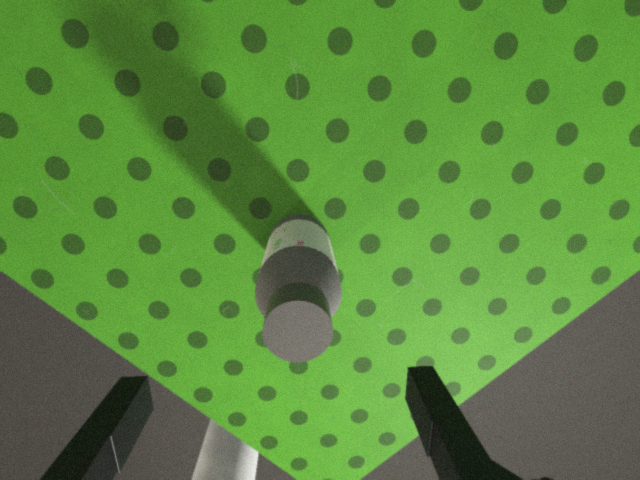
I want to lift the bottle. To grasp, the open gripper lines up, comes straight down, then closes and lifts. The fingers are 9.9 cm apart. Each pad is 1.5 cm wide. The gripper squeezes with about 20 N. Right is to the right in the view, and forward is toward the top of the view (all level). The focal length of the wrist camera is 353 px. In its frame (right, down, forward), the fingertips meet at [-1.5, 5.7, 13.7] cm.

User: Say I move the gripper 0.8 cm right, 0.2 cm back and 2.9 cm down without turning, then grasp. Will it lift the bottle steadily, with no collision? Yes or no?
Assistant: No

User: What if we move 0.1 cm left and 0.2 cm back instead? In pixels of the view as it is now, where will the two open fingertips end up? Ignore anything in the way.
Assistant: [147, 396] and [402, 386]

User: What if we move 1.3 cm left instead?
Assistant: [115, 393] and [373, 384]

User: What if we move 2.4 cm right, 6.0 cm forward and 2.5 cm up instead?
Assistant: [171, 271] and [533, 263]

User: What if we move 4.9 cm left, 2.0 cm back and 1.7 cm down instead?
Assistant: [58, 407] and [284, 398]

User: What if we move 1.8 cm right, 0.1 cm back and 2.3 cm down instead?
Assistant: [213, 354] and [430, 347]

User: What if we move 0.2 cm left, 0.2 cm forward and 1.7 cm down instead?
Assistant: [161, 359] and [390, 352]

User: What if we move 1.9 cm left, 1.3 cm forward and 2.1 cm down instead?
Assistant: [121, 334] and [352, 327]

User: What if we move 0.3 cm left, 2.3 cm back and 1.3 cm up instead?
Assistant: [136, 470] and [403, 457]
